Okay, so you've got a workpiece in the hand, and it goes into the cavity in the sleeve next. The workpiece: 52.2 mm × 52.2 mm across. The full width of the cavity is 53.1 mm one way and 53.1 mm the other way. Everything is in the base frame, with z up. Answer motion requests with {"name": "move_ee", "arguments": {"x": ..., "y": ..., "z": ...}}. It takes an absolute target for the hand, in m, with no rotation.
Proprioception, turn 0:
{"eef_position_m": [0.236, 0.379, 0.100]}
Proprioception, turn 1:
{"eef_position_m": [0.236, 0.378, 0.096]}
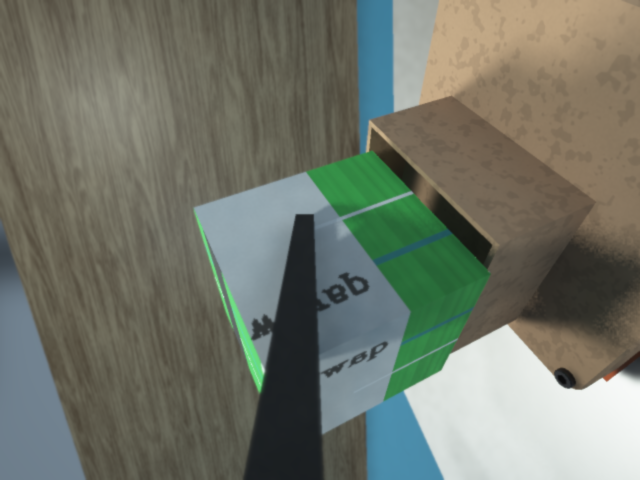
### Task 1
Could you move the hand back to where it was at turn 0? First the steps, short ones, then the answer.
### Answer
Now at [0.236, 0.378, 0.096]
Move by [0.000, 0.001, 0.004]
x: 0.236 + 0.000 = 0.236
y: 0.378 + 0.001 = 0.379
z: 0.096 + 0.004 = 0.100
=> {"name": "move_ee", "arguments": {"x": 0.236, "y": 0.379, "z": 0.100}}
